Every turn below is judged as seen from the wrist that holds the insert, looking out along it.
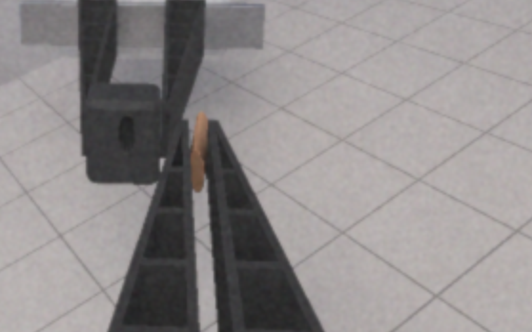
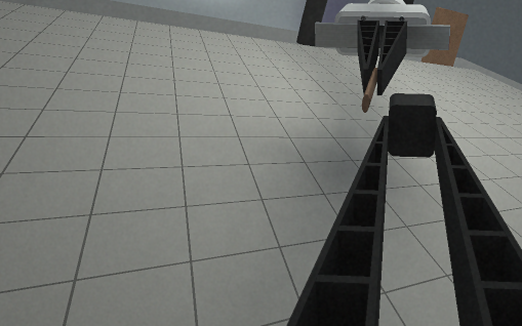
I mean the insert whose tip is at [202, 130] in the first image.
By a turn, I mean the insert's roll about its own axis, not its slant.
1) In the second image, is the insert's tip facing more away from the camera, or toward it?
toward
